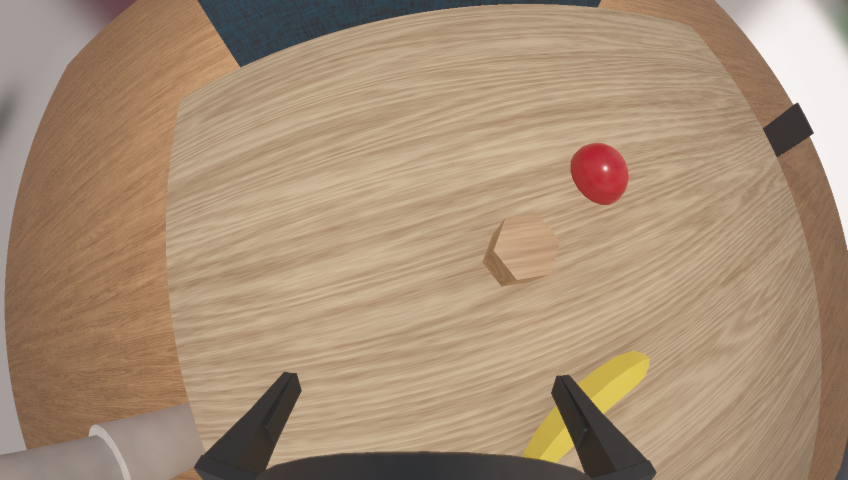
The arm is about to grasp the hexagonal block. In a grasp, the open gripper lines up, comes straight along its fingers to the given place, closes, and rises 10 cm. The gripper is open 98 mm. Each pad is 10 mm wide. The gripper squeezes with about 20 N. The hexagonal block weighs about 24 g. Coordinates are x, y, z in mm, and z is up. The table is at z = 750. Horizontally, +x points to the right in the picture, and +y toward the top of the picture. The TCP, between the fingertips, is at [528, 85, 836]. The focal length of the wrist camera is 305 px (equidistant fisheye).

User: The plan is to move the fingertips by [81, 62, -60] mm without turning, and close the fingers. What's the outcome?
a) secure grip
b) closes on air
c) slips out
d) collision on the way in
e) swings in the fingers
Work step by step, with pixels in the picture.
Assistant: Open fingertips: [481, 256] and [621, 255]
Their height above the table: 27 mm
Way in: clear.
The fingers overlap it by 14 mm from their tips.
Width at the pads: 37 mm
Once gripped, the pads press on it about 5° from head-on.
Weight: about 24 g
Center of mass: [519, 252]
The pads can hold that.
Answer: a
